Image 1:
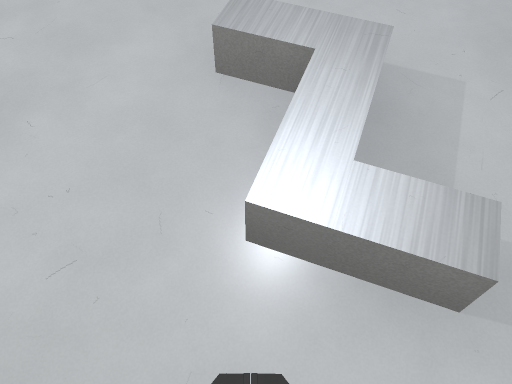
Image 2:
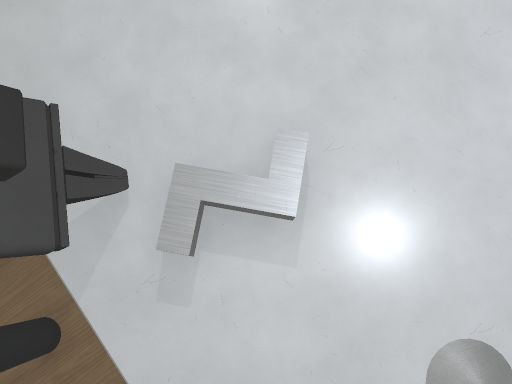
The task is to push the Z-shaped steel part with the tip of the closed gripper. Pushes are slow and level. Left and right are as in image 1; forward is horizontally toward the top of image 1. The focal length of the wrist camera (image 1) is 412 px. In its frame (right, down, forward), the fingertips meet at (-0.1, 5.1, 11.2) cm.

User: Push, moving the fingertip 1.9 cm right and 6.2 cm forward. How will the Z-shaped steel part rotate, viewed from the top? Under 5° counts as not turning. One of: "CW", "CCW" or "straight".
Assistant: straight

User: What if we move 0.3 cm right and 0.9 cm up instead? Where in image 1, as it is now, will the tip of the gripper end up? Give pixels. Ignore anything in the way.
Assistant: (262, 371)
